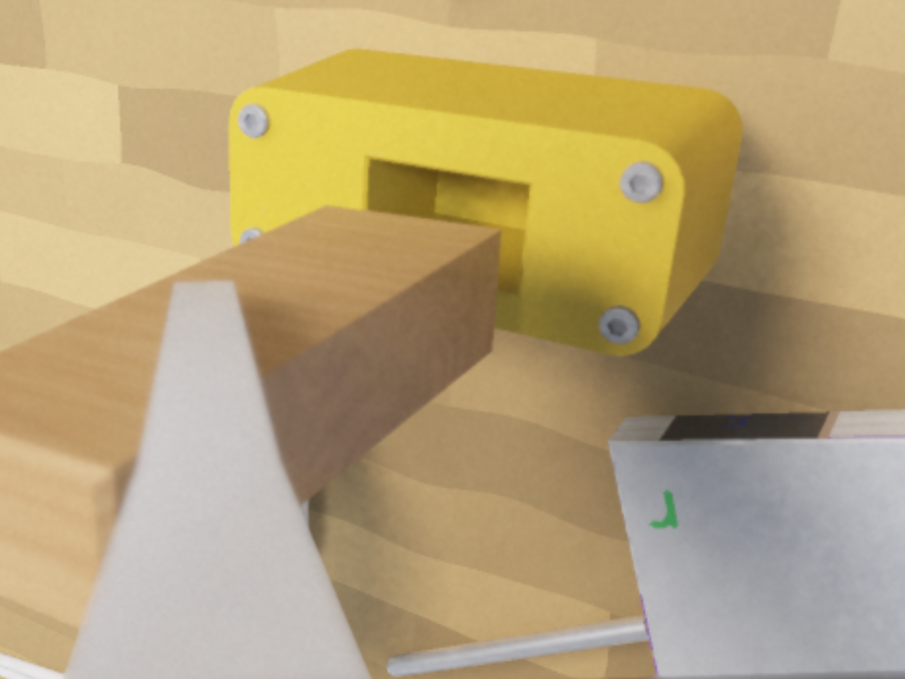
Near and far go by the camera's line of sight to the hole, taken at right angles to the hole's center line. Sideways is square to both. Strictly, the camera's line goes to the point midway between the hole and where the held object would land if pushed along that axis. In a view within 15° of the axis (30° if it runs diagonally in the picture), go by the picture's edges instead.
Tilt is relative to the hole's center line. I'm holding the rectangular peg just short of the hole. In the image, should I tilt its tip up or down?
Up
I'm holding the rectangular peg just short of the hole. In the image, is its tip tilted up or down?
Down
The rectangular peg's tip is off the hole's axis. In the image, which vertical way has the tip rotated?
Down
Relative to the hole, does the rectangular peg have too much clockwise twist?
No.
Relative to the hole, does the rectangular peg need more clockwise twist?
Yes.
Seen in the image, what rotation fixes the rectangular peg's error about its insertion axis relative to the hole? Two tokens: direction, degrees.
clockwise 3
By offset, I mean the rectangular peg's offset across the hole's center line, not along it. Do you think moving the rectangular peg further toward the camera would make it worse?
Yes
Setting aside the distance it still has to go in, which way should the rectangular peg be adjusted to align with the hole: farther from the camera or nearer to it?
Farther
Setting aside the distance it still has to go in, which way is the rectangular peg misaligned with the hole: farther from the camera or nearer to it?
Nearer
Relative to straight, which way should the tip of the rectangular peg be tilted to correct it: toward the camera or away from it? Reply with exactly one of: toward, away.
toward
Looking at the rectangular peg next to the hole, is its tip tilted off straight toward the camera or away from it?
Its tip is tilted off away from the camera.
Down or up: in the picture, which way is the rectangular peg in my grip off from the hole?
down
